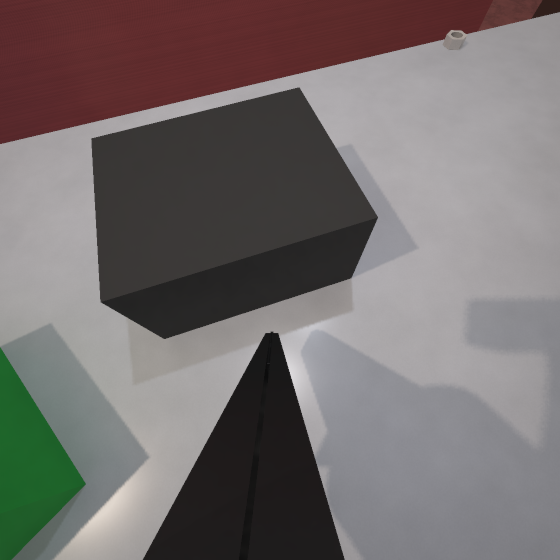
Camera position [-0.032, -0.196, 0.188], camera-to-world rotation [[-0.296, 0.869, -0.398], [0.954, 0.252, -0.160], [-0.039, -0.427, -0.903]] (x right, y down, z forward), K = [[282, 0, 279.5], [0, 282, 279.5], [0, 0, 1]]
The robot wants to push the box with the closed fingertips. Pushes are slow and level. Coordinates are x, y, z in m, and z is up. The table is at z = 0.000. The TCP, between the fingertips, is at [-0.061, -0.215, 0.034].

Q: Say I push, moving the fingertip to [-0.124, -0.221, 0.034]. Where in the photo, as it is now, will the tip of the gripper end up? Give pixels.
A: [294, 247]

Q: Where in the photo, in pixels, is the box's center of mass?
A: [231, 213]

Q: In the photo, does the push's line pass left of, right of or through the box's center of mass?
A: Right of it

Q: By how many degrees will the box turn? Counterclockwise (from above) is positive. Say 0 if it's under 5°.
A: 14
